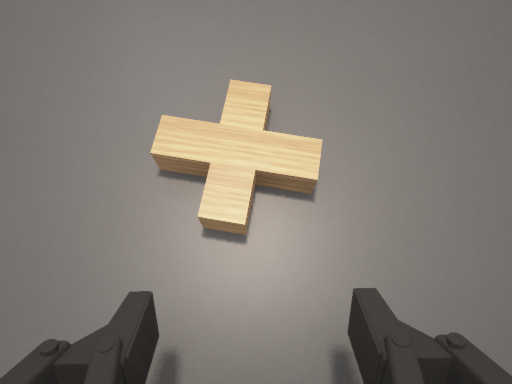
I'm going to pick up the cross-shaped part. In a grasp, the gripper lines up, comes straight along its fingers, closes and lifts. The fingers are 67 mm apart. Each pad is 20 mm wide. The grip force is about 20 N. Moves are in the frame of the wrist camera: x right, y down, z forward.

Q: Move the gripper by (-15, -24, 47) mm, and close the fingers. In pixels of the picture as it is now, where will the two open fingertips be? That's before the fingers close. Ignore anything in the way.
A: (152, 230) and (293, 228)

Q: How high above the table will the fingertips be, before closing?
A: 23 mm

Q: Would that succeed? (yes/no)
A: no
